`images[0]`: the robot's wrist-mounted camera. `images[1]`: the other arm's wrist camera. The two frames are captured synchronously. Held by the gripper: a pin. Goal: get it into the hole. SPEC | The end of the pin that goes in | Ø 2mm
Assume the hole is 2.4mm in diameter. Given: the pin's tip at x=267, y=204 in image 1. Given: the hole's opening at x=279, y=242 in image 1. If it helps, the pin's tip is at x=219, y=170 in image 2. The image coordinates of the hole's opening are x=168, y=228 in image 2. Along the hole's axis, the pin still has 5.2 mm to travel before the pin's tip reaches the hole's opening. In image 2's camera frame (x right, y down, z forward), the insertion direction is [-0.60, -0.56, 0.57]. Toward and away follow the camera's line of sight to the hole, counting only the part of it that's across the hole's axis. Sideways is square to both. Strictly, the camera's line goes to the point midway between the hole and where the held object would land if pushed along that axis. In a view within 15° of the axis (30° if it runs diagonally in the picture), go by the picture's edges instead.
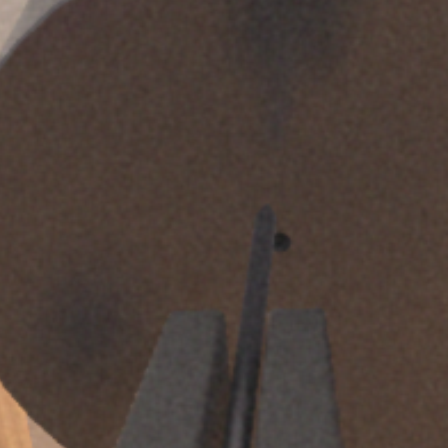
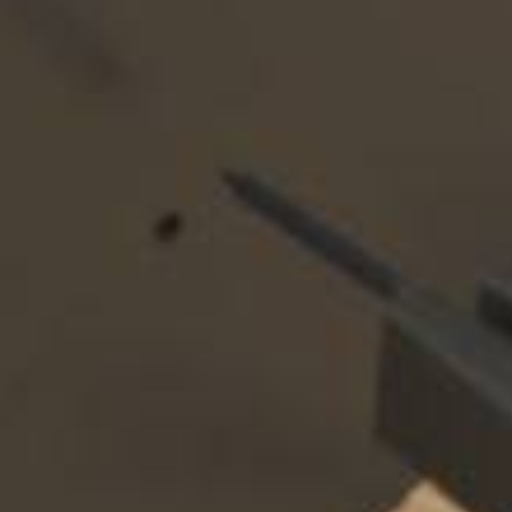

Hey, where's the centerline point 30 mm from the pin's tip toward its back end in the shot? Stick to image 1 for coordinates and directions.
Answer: x=244, y=384

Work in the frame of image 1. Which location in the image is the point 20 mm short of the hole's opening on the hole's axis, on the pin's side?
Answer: x=267, y=367

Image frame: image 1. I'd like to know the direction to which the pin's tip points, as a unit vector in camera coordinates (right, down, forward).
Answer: [-0.02, -0.48, 0.88]

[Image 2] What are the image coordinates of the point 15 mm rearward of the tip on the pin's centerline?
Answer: x=356, y=262

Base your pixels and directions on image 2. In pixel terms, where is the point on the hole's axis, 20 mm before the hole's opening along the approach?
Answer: x=340, y=376

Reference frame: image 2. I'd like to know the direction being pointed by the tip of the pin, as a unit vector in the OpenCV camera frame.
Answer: [-0.61, -0.48, 0.63]

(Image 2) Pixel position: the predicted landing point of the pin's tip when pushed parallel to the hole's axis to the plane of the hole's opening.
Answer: x=174, y=132

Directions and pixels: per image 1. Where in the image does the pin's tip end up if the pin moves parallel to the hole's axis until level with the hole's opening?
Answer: x=270, y=175

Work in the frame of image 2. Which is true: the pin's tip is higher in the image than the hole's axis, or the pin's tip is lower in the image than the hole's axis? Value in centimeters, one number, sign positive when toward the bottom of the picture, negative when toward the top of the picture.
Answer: -0.53

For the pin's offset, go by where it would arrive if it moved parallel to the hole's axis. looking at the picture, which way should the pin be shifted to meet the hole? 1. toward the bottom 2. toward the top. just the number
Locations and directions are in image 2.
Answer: 1

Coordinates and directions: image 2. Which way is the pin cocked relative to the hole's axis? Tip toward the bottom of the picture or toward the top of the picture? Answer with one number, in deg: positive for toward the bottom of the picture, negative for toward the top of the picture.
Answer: 4.0

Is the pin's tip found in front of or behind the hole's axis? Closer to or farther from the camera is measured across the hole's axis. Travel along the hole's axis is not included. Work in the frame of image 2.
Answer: In front

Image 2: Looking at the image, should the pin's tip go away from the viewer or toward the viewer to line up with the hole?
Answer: Away

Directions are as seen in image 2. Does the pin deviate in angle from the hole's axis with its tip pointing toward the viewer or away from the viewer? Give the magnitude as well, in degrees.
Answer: Away, 3.6°

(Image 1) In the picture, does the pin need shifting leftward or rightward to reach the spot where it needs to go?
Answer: It needs shifting rightward.

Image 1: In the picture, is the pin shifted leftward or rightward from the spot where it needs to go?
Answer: It's shifted leftward.
